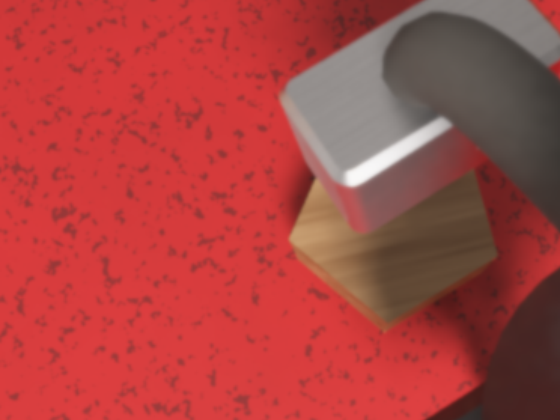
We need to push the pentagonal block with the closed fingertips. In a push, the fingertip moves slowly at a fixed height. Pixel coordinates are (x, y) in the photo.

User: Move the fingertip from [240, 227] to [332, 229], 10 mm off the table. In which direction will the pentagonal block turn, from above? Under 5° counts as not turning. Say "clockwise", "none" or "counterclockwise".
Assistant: none
